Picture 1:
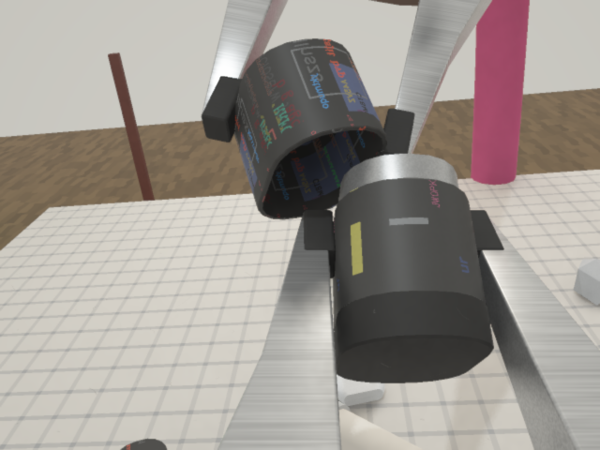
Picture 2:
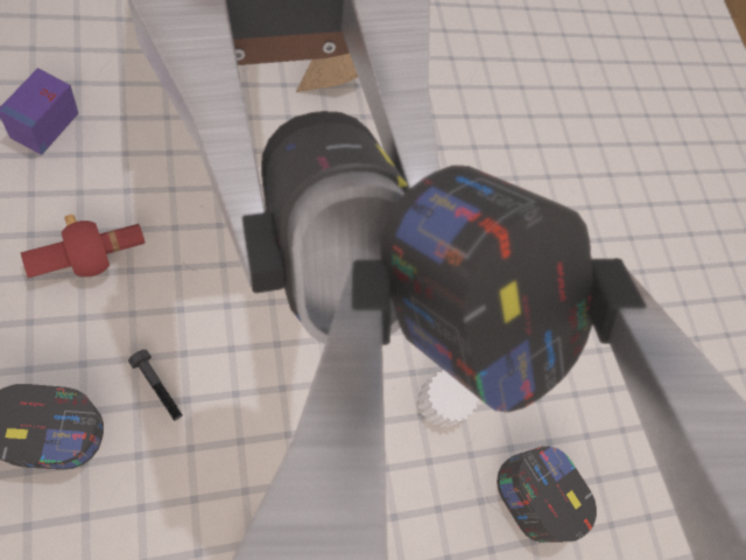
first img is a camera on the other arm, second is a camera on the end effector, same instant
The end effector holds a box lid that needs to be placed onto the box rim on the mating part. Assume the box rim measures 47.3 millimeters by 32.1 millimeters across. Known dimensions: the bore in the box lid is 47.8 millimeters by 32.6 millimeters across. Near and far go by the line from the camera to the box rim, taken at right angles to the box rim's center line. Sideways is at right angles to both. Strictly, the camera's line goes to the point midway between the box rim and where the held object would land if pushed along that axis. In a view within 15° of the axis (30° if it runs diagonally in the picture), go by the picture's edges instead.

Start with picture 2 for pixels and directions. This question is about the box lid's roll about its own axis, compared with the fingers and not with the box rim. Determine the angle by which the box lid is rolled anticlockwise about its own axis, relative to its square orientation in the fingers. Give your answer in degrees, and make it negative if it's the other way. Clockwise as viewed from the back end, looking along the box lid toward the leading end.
+16

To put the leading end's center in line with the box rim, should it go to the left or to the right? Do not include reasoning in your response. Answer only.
Left

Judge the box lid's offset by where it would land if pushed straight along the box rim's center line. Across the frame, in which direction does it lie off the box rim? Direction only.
right

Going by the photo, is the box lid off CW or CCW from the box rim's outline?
It's off 14° CCW.

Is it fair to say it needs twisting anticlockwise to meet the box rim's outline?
No

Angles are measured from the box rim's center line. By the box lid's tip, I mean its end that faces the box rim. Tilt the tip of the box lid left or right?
Right

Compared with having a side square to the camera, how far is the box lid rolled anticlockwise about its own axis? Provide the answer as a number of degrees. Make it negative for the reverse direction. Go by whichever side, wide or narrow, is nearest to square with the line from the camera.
-36
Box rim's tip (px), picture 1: (393,199)
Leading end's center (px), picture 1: (320,179)
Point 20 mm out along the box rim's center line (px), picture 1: (388,144)
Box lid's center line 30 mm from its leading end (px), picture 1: (290,99)
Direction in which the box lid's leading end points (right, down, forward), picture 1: [0.30, 0.88, -0.37]
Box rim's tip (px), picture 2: (358,272)
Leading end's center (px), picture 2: (447,262)
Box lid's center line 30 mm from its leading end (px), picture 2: (533,315)
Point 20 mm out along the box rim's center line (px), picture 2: (379,318)
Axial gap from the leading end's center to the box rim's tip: 5.6 mm
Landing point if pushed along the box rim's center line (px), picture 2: (440,251)
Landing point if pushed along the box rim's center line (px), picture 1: (320,195)
